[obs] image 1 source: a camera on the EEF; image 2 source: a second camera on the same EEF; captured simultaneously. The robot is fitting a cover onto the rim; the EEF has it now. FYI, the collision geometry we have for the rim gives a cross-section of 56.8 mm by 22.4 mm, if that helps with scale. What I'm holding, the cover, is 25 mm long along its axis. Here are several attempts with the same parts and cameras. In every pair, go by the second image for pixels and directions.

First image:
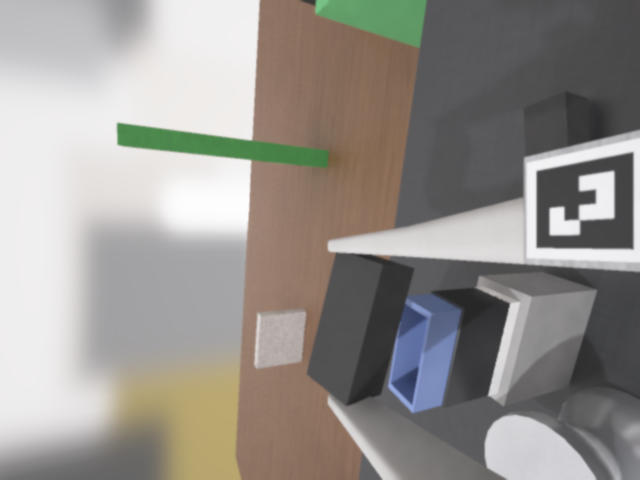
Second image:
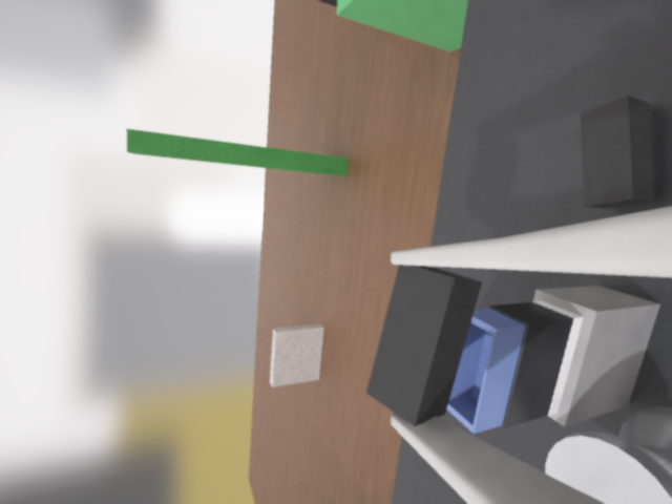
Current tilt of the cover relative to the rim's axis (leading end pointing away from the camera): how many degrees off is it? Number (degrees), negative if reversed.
20
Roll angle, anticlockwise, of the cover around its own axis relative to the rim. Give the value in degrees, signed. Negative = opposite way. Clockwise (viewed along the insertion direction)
2
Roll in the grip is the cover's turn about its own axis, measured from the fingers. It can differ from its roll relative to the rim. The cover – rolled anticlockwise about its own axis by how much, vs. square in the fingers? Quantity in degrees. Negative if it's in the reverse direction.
-13
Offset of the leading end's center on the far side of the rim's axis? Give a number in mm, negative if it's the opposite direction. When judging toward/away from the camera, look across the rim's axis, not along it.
-13.2
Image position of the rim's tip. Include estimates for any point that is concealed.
(467,371)
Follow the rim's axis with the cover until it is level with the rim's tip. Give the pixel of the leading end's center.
(477,332)
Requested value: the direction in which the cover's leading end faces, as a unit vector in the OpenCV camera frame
[0.71, 0.11, 0.69]

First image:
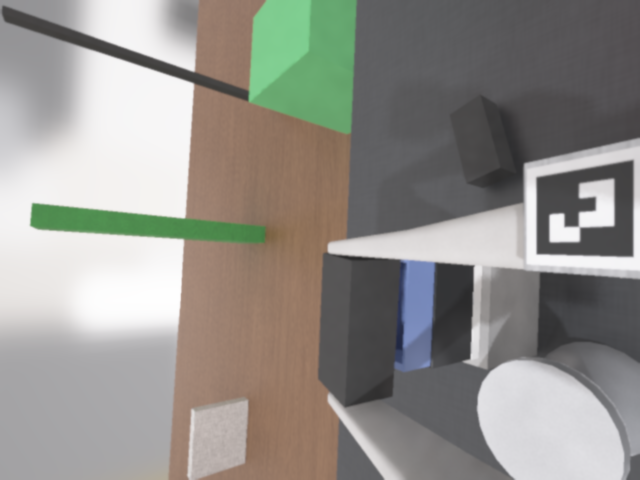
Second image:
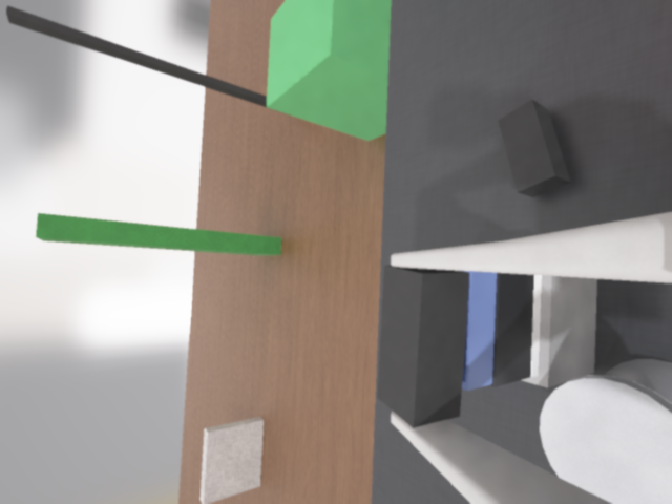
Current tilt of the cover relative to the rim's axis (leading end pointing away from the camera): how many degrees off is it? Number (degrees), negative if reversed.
-11
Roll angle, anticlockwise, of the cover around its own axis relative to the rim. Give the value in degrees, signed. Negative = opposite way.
-5
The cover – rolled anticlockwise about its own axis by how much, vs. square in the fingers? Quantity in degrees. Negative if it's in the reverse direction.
-5
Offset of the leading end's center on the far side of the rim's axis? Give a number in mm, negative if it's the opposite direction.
-6.8
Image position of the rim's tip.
(450,325)
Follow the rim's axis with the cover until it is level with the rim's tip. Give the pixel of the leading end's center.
(463,333)
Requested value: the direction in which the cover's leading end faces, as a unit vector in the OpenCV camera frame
[0.90, 0.00, 0.44]

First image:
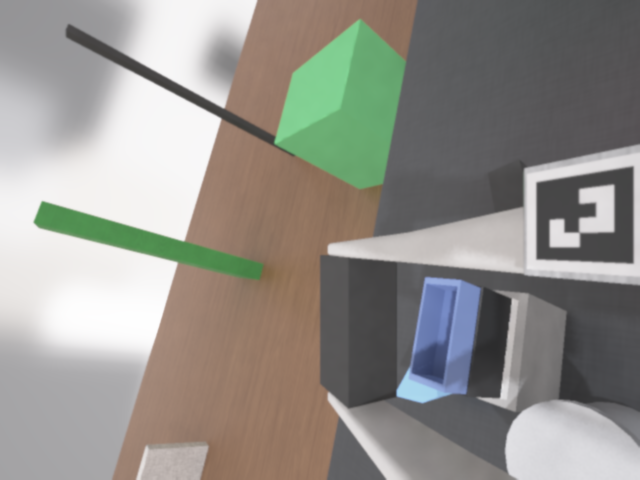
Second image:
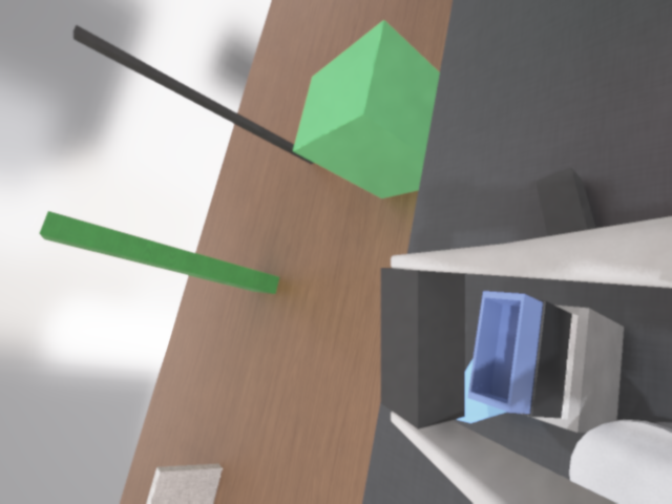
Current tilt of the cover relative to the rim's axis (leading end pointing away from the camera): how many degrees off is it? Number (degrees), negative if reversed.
-11
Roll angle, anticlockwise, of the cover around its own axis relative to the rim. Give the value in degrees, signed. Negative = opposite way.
-2
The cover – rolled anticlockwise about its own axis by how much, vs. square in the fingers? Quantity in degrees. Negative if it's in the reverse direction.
0
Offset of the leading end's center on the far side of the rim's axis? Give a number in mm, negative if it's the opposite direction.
2.6
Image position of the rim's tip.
(495,347)
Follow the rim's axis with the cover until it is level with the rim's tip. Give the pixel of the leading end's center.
(490,348)
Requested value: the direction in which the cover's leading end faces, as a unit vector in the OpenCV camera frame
[0.90, 0.00, 0.44]

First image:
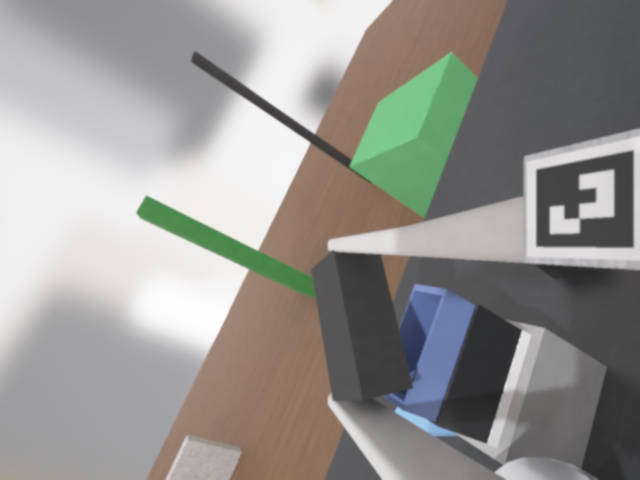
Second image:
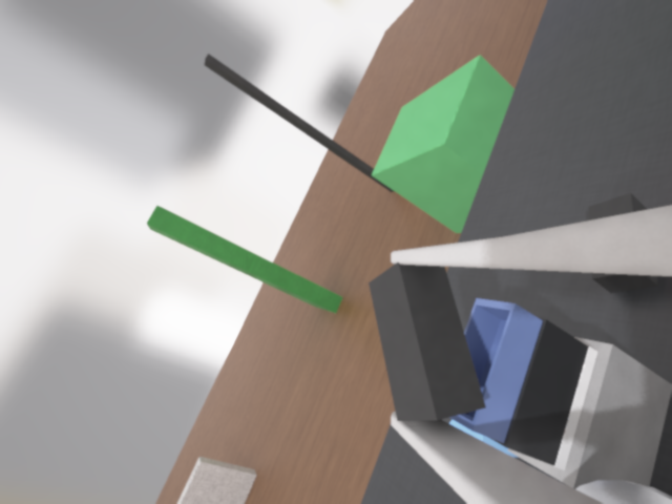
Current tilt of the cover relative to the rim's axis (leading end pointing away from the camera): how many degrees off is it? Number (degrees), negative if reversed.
4
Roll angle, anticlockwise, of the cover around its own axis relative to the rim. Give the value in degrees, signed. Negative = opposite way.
23
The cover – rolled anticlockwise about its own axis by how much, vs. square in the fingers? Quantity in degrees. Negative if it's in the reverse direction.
23
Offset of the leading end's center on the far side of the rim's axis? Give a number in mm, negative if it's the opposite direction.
5.3
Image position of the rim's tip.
(474,358)
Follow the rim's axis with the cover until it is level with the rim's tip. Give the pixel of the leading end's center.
(468,349)
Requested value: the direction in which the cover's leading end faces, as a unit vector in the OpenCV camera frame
[0.90, 0.00, 0.44]

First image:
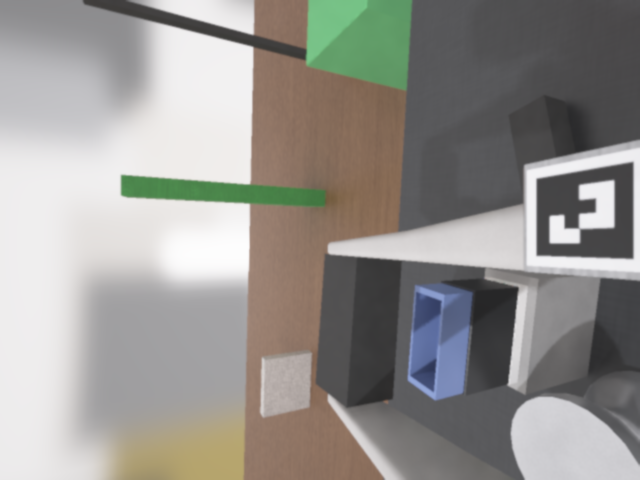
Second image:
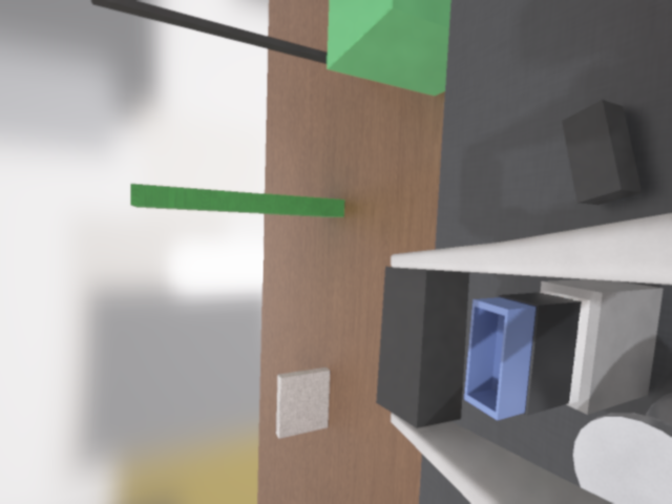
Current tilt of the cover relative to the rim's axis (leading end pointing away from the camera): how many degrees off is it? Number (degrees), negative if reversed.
5
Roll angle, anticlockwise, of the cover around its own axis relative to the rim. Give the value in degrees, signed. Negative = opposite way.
6
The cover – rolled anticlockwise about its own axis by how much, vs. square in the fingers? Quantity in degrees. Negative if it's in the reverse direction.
0
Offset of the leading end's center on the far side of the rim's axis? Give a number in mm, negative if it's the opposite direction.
-14.2
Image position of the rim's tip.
(484,357)
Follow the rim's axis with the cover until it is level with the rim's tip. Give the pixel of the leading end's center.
(499,330)
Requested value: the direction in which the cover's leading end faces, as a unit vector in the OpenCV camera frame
[0.87, 0.08, 0.49]
